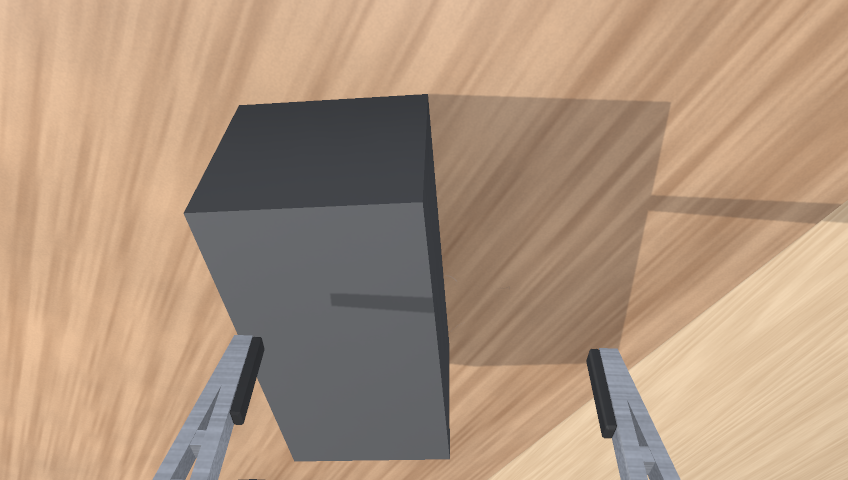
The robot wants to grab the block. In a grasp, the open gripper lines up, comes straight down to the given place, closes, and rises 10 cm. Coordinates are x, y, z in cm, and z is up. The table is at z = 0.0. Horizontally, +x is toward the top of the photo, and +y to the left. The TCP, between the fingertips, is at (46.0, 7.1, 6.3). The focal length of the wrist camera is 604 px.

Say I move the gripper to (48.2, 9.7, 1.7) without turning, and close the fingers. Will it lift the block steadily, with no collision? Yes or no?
Yes
